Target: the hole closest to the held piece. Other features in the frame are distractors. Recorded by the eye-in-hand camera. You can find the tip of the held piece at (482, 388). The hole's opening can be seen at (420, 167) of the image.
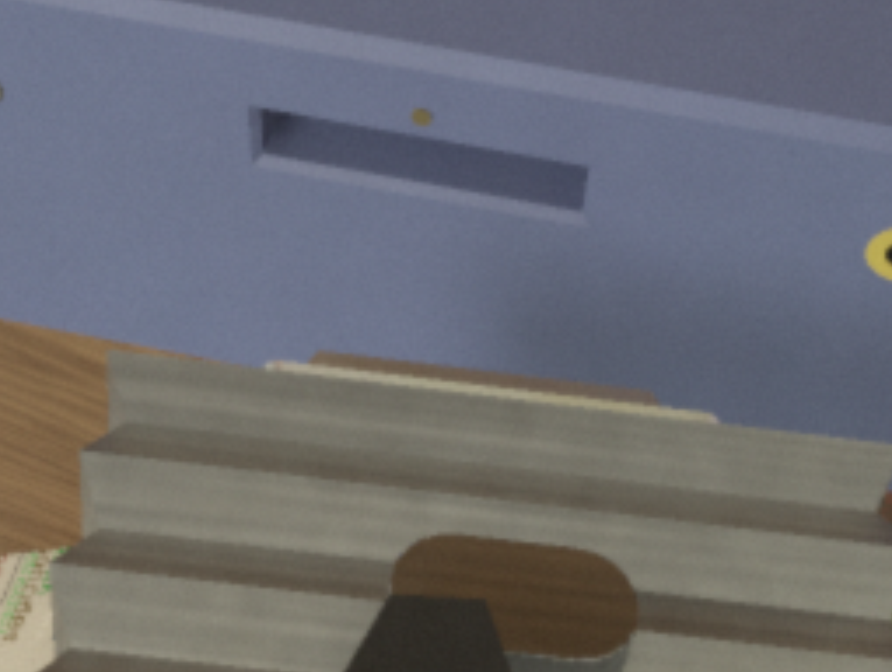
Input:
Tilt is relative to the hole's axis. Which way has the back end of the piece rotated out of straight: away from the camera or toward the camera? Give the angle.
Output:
Toward the camera, 8°
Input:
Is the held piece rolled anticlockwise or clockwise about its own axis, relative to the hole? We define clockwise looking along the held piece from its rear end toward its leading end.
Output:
clockwise
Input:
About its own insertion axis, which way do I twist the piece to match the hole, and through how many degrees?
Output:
Counterclockwise, through 4 degrees.
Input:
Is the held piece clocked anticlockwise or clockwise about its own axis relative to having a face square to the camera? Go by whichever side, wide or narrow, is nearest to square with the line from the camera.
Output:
clockwise
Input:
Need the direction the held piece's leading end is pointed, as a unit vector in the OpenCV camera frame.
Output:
[0.05, -0.70, 0.71]
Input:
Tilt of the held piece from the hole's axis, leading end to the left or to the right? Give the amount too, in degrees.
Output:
7° left
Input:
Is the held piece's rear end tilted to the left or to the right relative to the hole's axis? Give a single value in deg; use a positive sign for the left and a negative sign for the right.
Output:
-7
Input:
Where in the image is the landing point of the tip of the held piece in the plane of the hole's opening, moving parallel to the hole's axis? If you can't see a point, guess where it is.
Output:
(531, 193)
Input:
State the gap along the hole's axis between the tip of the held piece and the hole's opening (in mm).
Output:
25
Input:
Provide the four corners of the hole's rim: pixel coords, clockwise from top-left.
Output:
(258, 114), (587, 173), (580, 219), (260, 160)
